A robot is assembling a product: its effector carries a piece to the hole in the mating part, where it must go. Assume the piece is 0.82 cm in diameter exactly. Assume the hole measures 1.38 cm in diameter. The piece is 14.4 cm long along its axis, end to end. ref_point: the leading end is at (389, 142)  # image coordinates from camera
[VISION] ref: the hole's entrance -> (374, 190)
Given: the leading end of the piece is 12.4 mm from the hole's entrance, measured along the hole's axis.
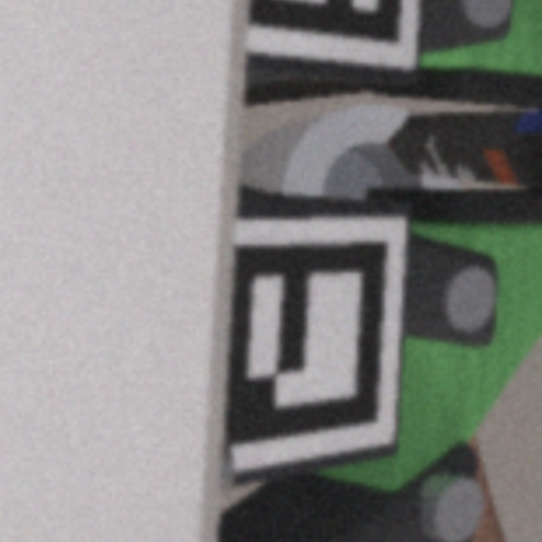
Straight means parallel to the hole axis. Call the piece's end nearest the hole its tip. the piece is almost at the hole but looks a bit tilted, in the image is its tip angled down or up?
its tip is angled up.
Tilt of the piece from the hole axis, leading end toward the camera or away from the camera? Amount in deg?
Away, 4°
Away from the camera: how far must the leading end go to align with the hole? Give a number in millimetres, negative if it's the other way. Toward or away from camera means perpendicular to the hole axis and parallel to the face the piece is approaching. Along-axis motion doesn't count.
1
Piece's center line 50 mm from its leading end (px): (499, 147)
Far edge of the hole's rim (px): (422, 183)
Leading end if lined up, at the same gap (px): (400, 188)
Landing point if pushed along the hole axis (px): (363, 147)
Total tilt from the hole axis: 5°
